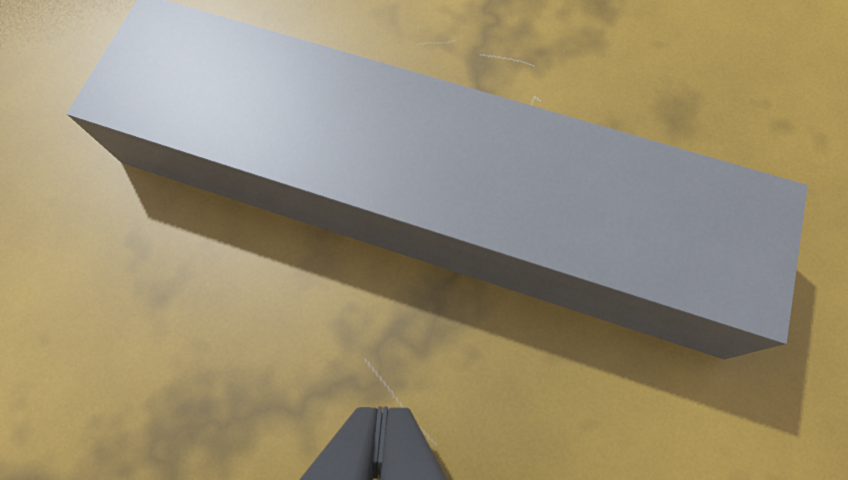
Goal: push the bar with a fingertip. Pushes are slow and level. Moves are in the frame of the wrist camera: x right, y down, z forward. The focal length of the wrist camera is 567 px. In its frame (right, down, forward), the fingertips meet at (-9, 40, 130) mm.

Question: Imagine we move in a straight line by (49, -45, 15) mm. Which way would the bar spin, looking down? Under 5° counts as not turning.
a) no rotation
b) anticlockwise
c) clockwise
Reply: b
